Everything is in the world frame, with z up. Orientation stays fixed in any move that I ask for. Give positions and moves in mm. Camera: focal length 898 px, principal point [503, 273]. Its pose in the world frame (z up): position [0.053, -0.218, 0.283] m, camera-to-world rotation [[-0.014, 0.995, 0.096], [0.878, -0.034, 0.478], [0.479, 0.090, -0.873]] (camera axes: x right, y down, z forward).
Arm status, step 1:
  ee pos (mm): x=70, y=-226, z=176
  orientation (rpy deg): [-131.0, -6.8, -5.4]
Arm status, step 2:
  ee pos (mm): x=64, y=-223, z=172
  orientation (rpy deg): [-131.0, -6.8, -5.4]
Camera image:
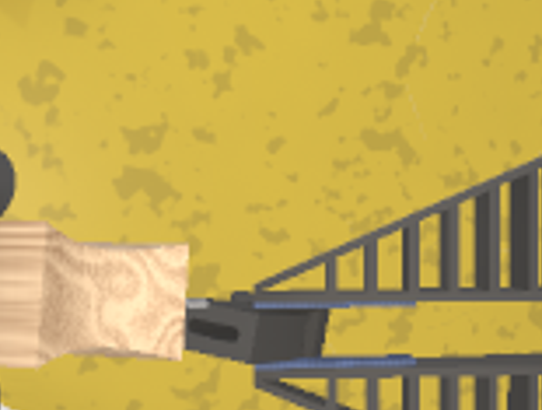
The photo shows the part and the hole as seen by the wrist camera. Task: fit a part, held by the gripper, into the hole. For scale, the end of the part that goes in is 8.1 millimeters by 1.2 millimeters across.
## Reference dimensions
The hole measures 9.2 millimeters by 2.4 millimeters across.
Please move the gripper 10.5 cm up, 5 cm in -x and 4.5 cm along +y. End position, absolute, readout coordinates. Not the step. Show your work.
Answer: Now at x=64, y=-223, z=172
Move by x=-50, y=45, z=105
x: 64 - 50 = 14
y: -223 + 45 = -178
z: 172 + 105 = 277
Answer: x=14, y=-178, z=277
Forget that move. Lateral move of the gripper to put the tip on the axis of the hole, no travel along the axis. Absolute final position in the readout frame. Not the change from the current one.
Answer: x=68, y=-224, z=172
